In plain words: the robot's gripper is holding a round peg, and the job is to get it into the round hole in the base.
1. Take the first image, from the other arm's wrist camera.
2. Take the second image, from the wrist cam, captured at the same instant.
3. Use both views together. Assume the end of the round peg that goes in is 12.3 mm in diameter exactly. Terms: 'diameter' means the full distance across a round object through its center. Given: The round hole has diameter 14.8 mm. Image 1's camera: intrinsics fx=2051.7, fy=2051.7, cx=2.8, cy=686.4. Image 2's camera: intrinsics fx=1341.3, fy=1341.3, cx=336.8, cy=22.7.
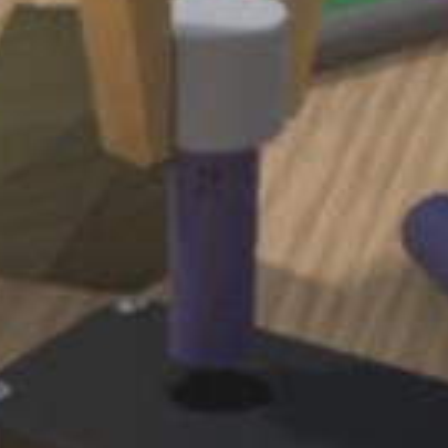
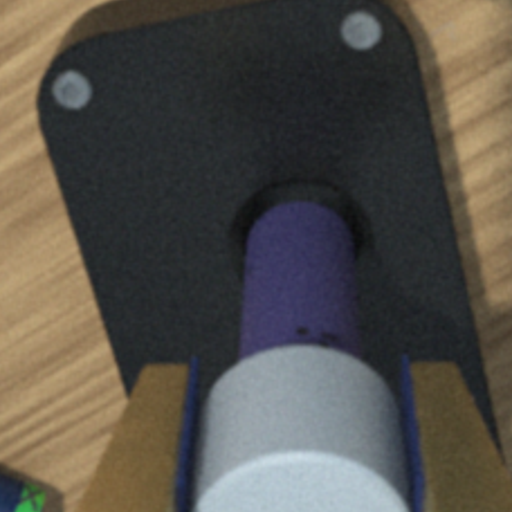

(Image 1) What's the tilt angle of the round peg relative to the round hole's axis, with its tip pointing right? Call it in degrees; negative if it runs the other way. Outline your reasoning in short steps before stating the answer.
Tip at [211, 348]
30 mm back along its center line: [214, 147]
If it were straight, that would be at [210, 148]
The difference has a component of 4.6 px right
At about 7.44 px/mm, that's 4.6 / 7.44 = 0.6 mm
Its tail end leans asin(0.6 / 30) = 1° that way, so its tip points left
Answer: -1
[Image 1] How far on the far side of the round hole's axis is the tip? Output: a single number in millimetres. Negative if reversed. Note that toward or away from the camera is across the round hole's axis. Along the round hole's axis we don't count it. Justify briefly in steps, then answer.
Image 1: tip at [211, 348], round hole at [222, 383]
Image 2: tip at [300, 249], round hole at [301, 244]
Let g be the gap along the axis, d the offset away from image 1's camera, and s the offset to the right in image 1
s ≈ -1.4 mm
In image 1 it looks 5.1 mm out along the axis: 0.88 g + 0.47 d = 5.1
In image 2 it looks 0.6 mm out along the axis: 0.49 g - 0.66 d + 0.57 s = 0.6
Solving: g = 5.0 mm, d = 1.6 mm
Answer: 1.6
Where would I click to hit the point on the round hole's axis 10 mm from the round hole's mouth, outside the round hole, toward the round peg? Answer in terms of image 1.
[222, 320]
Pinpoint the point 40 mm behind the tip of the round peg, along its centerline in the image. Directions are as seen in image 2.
[300, 482]
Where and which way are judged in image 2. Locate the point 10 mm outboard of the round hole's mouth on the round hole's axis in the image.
[299, 288]
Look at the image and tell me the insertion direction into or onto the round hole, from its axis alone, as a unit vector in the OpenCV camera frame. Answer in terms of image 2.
[-0.01, -0.34, 0.94]
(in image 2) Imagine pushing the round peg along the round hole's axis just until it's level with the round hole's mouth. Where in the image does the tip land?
[301, 228]
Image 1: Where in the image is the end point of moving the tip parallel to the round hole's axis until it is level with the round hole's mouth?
[212, 379]
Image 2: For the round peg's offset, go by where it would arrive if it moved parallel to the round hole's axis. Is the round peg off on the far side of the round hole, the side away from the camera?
No
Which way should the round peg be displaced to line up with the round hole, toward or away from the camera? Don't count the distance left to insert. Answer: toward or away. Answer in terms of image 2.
away
